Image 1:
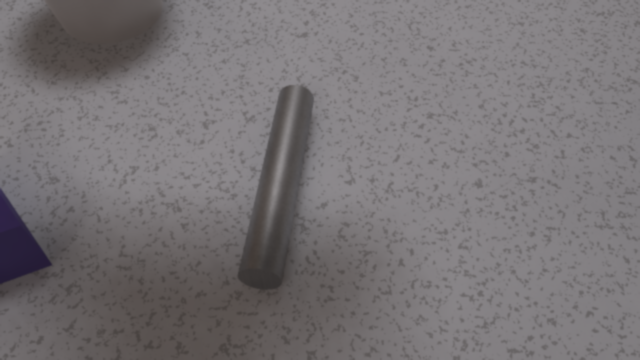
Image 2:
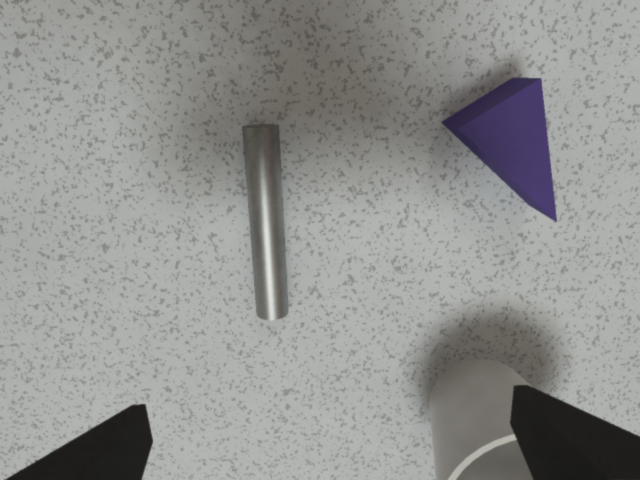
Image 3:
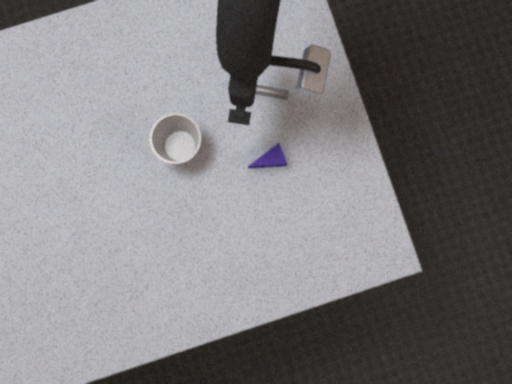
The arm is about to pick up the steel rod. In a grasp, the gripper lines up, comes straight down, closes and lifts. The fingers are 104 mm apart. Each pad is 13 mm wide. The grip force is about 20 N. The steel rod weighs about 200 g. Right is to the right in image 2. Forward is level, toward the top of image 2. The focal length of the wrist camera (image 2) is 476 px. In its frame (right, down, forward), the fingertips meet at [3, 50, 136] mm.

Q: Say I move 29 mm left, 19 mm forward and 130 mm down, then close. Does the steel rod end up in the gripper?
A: Yes.

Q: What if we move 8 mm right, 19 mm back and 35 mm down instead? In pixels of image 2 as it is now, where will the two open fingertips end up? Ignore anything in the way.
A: [207, 400] and [488, 386]

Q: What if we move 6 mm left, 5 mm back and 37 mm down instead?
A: [166, 363] and [452, 348]

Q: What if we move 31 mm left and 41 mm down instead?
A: [102, 346] and [384, 332]

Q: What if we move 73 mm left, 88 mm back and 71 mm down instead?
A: [67, 471] and [280, 461]

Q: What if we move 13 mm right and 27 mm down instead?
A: [213, 367] and [518, 352]

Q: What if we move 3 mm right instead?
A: [160, 421] and [522, 403]

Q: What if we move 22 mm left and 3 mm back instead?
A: [75, 433] and [435, 415]
